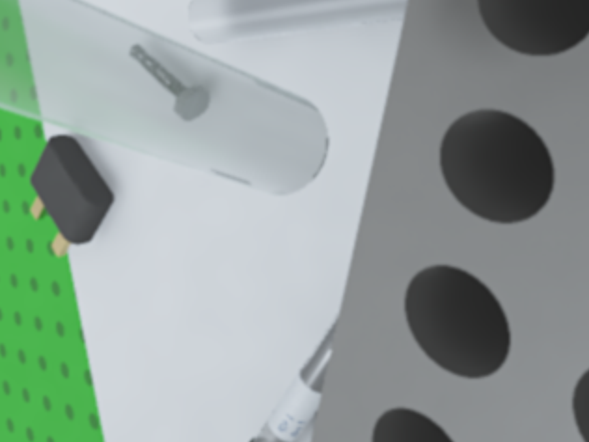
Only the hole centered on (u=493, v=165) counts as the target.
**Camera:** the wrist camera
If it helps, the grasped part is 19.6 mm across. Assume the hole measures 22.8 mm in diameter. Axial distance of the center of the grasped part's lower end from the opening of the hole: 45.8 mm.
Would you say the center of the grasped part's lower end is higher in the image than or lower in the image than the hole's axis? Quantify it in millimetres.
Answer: higher, 10.2 mm

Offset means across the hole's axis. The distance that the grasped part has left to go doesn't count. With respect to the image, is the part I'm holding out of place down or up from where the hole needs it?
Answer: up

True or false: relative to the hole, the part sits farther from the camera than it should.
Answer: True

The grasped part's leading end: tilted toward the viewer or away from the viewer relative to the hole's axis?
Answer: away
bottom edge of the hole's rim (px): (511, 223)
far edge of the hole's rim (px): (441, 172)
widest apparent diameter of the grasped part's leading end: 93 px
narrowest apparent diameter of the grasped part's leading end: 82 px
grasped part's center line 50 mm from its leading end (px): (102, 75)
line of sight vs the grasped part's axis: 34.9 degrees
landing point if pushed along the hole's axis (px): (432, 124)
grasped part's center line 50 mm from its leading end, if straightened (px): (69, 174)
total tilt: 19.9 degrees
